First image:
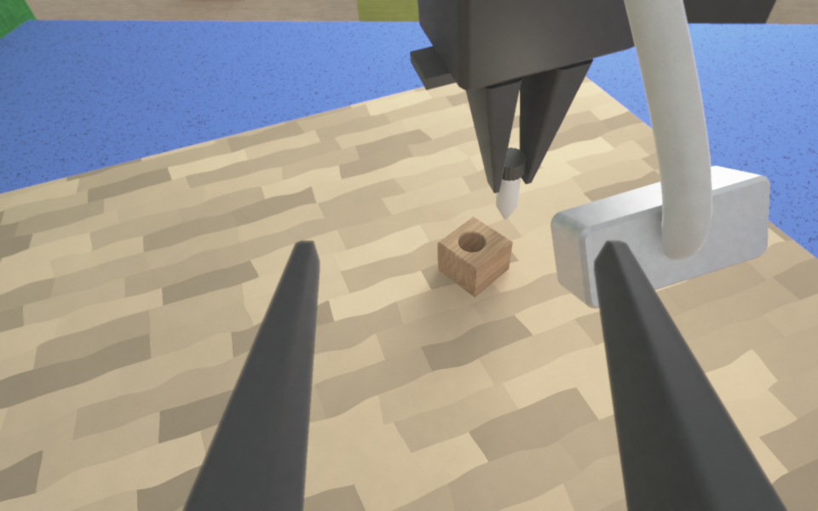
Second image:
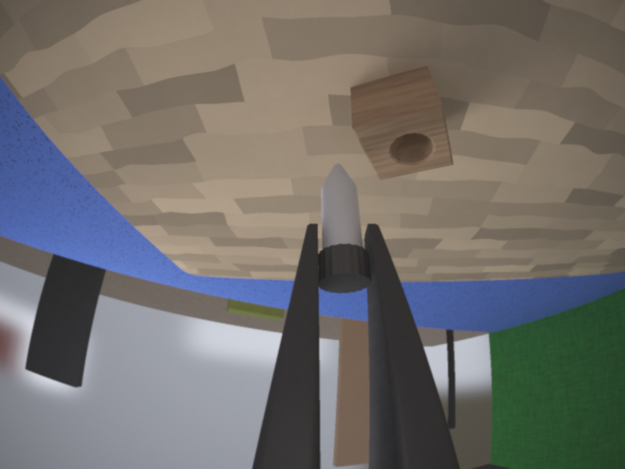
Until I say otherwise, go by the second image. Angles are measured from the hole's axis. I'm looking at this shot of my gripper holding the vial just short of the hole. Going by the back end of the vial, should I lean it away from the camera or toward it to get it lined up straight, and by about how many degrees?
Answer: Away from the camera, 3°

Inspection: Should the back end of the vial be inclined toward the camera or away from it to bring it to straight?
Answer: The back end should be inclined 3° away from the camera.

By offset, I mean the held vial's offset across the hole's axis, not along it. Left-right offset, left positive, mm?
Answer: 29 mm

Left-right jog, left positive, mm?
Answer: -29 mm

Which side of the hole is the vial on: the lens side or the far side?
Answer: the far side

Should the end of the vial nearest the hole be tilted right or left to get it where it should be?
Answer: right
